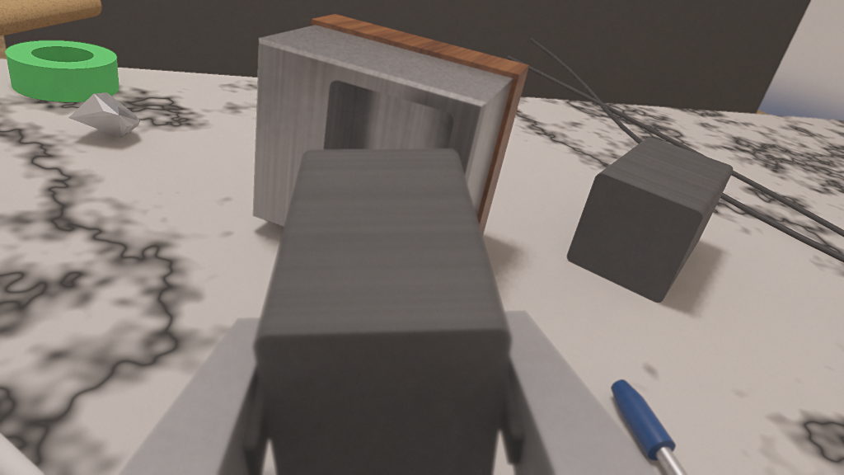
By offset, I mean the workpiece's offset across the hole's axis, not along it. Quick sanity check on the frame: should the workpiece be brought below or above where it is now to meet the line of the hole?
Above
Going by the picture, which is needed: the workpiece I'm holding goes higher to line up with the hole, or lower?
higher
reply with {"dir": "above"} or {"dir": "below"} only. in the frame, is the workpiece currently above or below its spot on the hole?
{"dir": "below"}
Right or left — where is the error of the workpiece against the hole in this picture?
Right
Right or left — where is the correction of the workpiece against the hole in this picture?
Left
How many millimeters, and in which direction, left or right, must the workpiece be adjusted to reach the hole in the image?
11.6 mm, left
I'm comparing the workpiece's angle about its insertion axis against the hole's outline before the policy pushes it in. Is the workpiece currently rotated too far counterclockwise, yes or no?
Yes.
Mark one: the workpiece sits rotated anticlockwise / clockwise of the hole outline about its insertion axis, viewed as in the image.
anticlockwise
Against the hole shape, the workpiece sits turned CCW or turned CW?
CCW
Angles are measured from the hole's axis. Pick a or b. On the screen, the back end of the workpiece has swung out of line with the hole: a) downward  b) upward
a
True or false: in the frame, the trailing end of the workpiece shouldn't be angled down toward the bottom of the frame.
True
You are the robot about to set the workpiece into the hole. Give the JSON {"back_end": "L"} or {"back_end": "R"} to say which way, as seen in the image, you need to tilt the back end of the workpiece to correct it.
{"back_end": "L"}
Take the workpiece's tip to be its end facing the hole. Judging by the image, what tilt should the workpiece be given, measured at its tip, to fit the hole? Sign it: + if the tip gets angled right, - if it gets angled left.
24°
